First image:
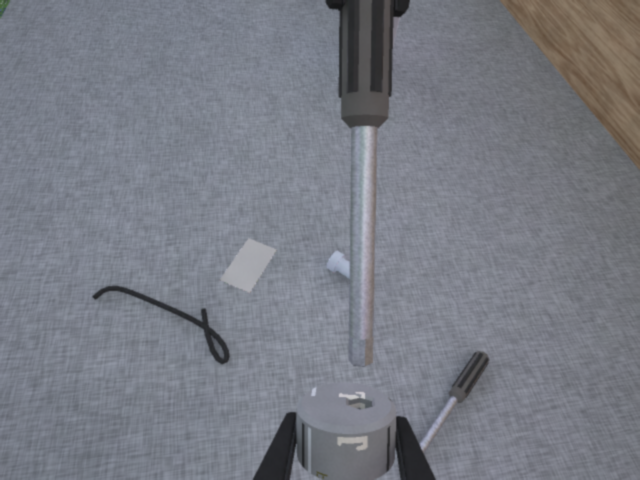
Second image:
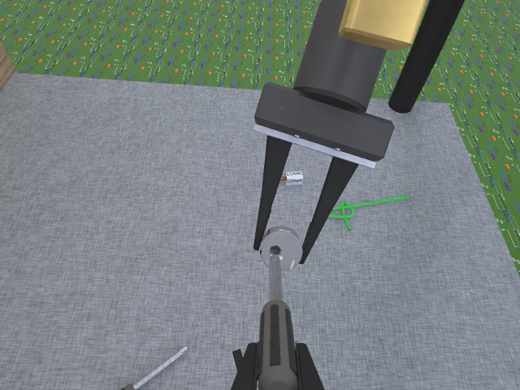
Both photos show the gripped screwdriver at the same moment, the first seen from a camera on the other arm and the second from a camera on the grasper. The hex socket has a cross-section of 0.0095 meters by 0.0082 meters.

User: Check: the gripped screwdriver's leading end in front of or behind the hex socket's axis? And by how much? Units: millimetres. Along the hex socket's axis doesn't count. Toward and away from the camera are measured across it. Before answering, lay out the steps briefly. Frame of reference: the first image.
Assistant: The first image: tip at (360, 362), hex socket at (360, 401)
The second image: tip at (274, 259), hex socket at (275, 251)
Let g be the gap along the axis, d the offset away from the first image's camera, and s the offset to the right in the first image
s ≈ -0.1 mm
In the first image it looks 12.7 mm out along the axis: 0.89 g + 0.45 d = 12.7
In the second image it looks 6.0 mm out along the axis: 0.32 g + 0.88 d - 0.35 s = 6.0
Solving: g = 13.3 mm, d = 1.9 mm
=> 1.9 mm behind
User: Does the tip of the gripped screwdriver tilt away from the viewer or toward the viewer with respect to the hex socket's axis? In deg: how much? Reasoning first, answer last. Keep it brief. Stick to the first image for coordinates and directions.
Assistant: If it were straight, the gripped screwdriver would be seen about 68° from end-on
It's seen about 68° from end-on
Its rear end leans 68 - 68 = 0°
=> 0°
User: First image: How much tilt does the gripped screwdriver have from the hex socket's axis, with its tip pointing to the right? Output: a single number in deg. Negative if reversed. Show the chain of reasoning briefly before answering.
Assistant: Tip at (360, 362)
50 mm back along its center line: (362, 219)
If it were straight, that would be at (362, 219)
The difference has a component of 0.0 px to the right
At about 2.99 px/mm, that's 0.0 / 2.99 = 0.0 mm
Its rear end leans asin(0.0 / 50) = 0° that way
=> 0
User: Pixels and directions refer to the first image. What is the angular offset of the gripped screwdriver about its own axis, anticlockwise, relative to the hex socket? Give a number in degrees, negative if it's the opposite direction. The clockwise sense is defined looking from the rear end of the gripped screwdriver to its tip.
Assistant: 18
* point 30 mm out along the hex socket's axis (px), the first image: (361, 317)
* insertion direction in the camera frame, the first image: [-0.01, 0.99, 0.12]
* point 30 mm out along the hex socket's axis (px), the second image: (275, 264)
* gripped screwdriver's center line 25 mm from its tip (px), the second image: (275, 271)
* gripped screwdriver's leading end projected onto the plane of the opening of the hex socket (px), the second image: (274, 253)
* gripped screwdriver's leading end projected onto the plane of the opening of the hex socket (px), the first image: (359, 399)
